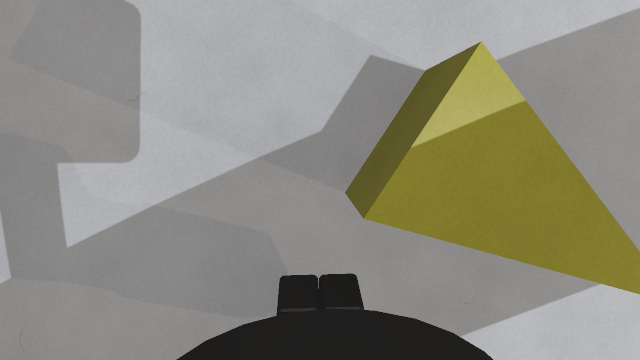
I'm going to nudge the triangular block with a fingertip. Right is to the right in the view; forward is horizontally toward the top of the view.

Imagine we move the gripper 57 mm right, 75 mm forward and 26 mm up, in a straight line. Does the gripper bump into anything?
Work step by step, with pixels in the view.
Path of the gripper's tip: (318, 308) to (593, 9)
Height above the table: 9 mm to 35 mm
After 22 mm, a finger hits the triangular block at (406, 216).
Answer: Yes
